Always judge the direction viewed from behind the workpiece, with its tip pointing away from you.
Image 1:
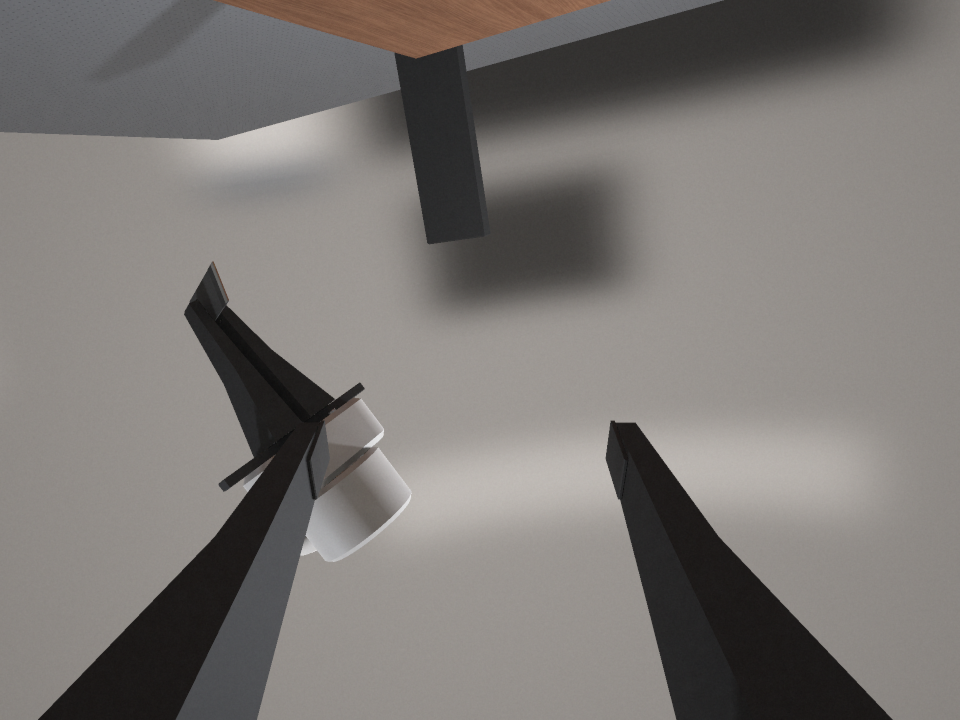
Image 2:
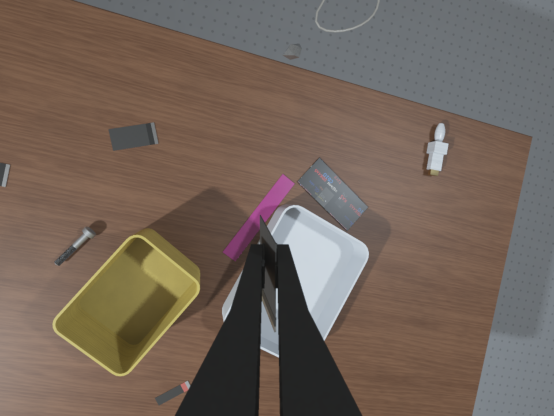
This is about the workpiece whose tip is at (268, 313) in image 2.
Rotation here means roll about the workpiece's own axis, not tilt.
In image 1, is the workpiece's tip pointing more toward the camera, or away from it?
Toward
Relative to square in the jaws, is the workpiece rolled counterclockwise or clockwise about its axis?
Counterclockwise
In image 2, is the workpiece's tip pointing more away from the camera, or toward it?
Away
